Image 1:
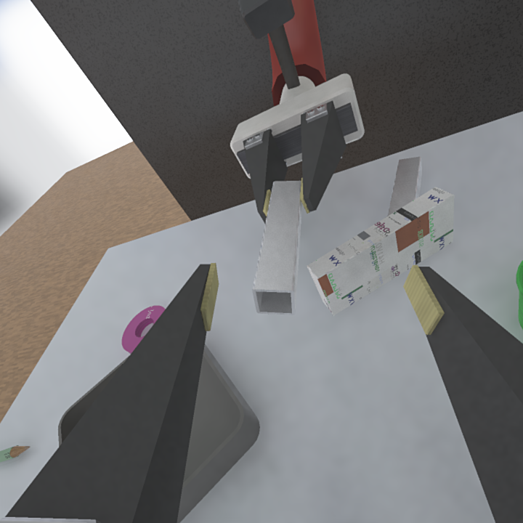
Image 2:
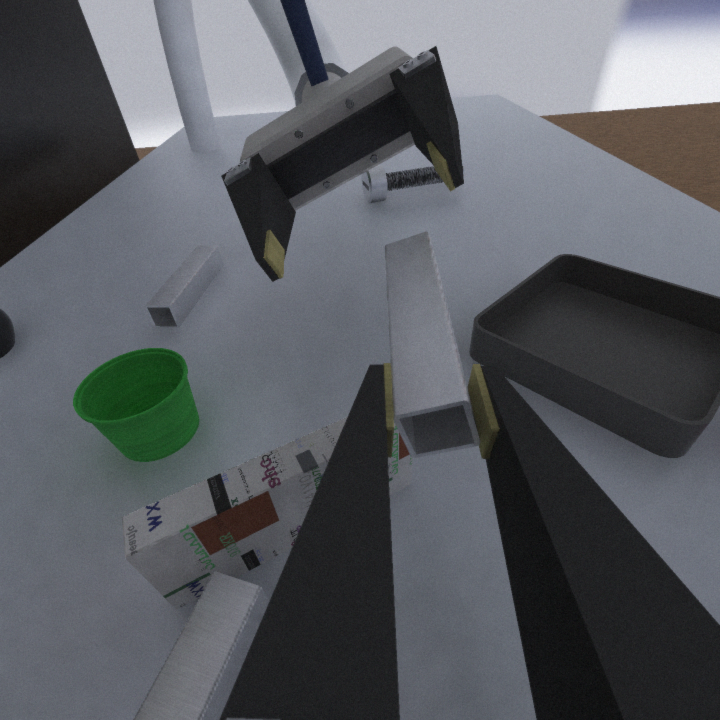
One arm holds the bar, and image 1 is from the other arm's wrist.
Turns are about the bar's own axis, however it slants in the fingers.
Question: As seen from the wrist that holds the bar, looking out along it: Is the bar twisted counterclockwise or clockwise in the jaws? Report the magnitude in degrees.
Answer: counterclockwise, 20°

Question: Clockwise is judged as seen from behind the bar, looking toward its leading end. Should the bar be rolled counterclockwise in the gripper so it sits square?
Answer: no

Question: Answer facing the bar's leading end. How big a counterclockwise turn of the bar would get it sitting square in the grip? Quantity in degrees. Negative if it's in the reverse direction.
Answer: 20

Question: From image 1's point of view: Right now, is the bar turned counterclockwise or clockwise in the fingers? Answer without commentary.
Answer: clockwise
